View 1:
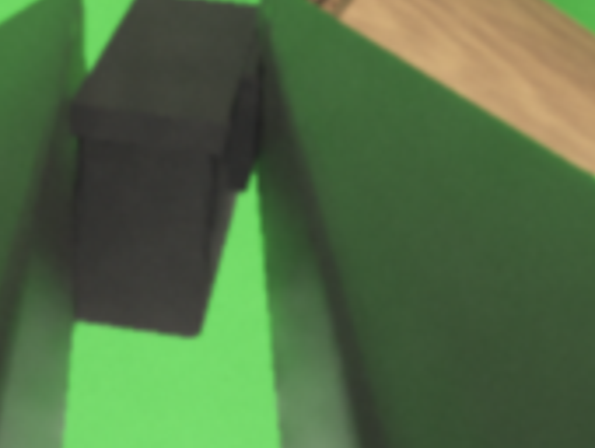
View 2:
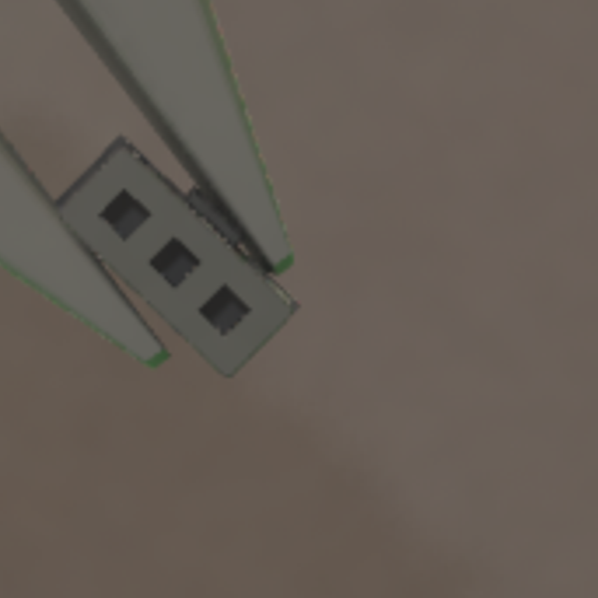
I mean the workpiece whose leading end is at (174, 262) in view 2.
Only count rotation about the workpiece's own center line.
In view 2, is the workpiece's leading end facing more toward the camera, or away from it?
toward

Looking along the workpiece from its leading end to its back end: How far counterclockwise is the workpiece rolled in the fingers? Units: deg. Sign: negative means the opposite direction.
9

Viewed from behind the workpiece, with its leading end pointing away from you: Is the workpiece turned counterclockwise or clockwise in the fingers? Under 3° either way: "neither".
clockwise
